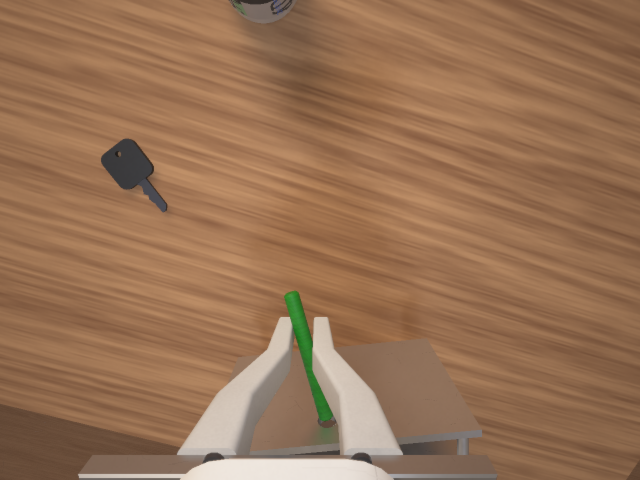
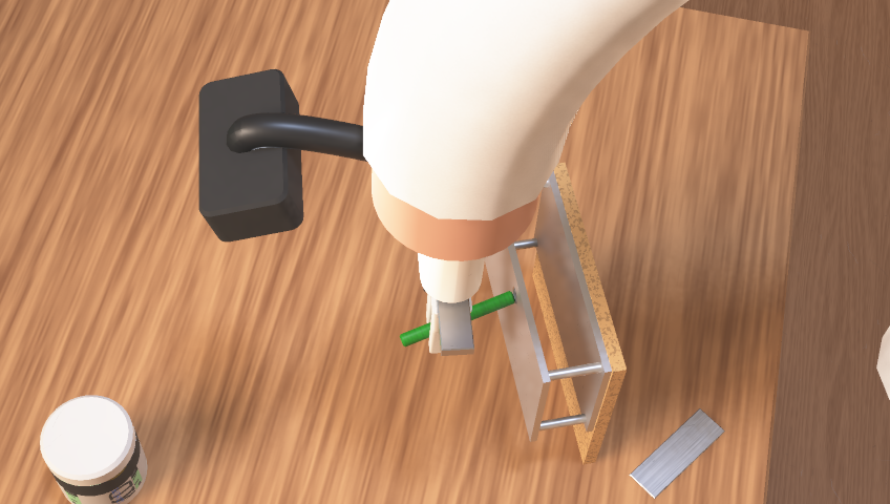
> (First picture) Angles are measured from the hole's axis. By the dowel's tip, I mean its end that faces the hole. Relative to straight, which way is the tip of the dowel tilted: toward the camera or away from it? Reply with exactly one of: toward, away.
toward
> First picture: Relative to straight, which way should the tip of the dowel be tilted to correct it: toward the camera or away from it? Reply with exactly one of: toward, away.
away
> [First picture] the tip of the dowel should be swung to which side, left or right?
left
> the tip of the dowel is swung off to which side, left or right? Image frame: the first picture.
right
